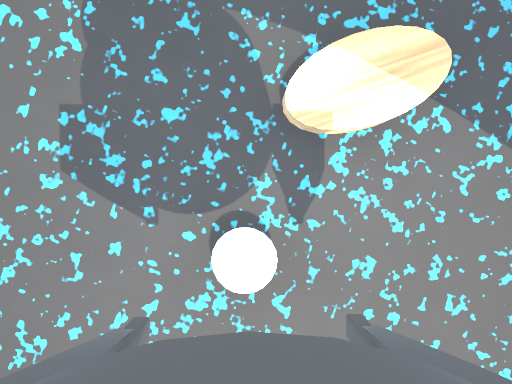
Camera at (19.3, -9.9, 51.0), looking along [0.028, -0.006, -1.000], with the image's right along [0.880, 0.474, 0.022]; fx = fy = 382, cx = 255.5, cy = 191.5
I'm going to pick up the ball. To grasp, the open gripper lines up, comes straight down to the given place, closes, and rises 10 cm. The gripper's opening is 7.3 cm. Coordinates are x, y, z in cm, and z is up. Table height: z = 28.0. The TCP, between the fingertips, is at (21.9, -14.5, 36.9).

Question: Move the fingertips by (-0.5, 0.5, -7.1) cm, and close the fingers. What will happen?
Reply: It's held firmly, and lifts cleanly.
